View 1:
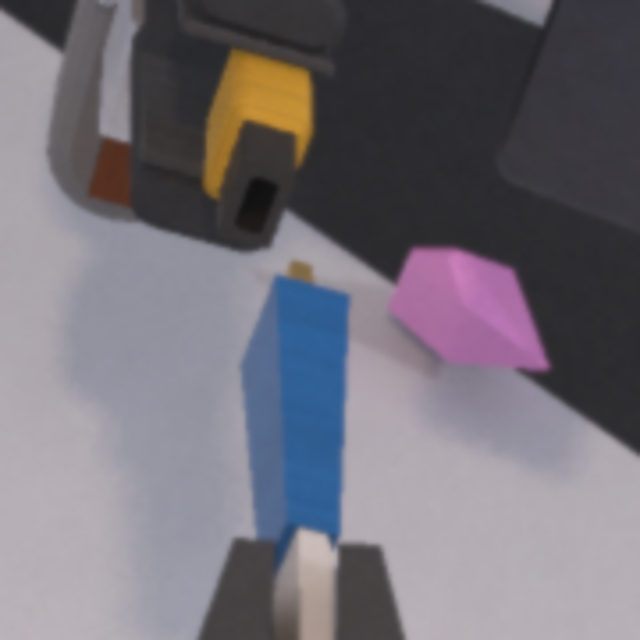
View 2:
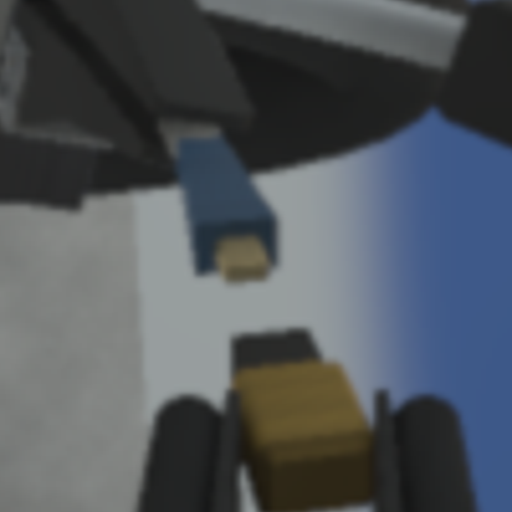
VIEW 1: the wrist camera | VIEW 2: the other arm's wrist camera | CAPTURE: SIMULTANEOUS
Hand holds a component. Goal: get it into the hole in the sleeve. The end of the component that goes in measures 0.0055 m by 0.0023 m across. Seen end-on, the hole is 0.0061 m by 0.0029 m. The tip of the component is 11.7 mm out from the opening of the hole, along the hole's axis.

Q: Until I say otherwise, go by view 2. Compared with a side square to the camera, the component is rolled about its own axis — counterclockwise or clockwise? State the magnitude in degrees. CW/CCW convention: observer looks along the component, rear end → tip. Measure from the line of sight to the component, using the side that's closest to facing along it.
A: Unclear from this view: somewhere between 5.0° counterclockwise and 33.0° counterclockwise. I'd look again from closer, or from another side.
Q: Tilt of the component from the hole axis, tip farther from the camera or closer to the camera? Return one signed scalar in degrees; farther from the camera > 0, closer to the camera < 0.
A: 0.4
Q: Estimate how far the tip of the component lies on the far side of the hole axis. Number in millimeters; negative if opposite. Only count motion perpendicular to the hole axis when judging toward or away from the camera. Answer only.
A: -3.7
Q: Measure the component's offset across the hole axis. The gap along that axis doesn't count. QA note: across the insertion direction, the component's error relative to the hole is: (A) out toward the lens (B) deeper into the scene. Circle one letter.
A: A
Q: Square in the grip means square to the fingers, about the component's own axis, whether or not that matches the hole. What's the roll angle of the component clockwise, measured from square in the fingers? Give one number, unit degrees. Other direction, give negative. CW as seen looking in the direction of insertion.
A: 16.9
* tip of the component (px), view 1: [293, 285]
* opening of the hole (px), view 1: [256, 205]
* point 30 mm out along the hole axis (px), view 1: [253, 387]
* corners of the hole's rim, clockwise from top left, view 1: [251, 175], [280, 183], [261, 236], [232, 227]
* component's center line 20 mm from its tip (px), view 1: [296, 415]
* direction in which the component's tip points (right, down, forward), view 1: [-0.01, -0.62, 0.78]
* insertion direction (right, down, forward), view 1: [0.00, -0.62, 0.78]
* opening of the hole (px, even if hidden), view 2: [270, 353]
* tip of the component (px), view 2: [247, 274]
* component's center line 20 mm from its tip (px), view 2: [219, 204]
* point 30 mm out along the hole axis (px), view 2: [225, 237]
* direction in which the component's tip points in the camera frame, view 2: [0.22, 0.33, -0.92]
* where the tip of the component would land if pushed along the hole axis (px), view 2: [266, 322]
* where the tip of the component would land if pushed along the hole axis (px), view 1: [292, 219]
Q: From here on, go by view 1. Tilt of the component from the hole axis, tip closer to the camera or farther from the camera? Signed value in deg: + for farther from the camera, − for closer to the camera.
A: -0.2
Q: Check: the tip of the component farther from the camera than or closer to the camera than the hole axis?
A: farther
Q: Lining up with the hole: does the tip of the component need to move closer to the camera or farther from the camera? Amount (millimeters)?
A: 1.5 mm closer
